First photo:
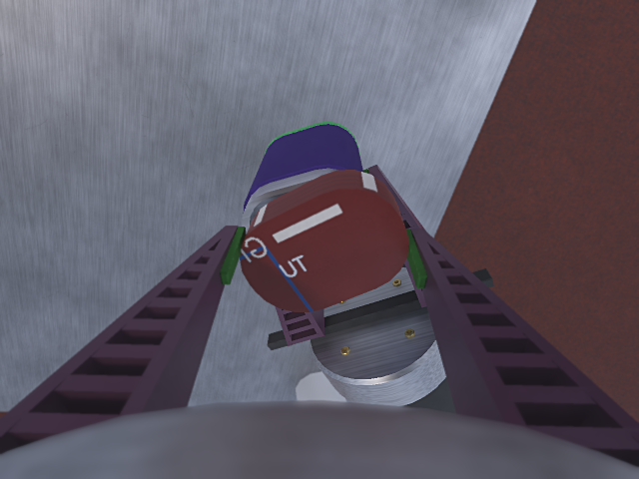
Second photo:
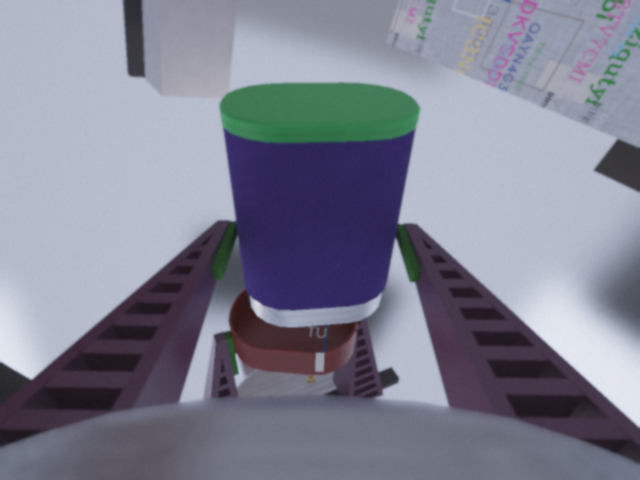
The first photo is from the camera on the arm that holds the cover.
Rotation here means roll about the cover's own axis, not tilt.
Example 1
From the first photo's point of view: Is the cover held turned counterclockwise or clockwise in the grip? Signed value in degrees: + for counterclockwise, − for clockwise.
+29

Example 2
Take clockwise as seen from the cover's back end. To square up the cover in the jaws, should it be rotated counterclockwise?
no

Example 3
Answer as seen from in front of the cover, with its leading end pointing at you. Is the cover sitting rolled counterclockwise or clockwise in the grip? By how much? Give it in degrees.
29° clockwise
